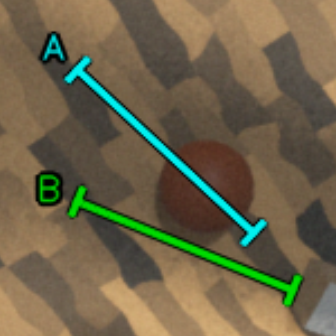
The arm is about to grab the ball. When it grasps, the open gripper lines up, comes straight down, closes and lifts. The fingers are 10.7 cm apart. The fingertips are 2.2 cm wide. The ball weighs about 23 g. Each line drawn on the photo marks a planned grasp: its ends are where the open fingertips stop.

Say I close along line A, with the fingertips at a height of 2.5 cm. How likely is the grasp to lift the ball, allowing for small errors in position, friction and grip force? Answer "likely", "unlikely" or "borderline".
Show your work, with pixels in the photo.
Open fingertips: (77, 69) and (253, 232)
Way in: clear.
The fingers overlap it by 1.7 cm from their tips.
Width at the pads: 4.0 cm
Once gripped, the pads press on it about 10° from head-on.
Weight: about 23 g
Center of mass: (205, 186), 0.1 cm horizontally from the middle of where it's gripped
The pads can hold that.
Answer: likely
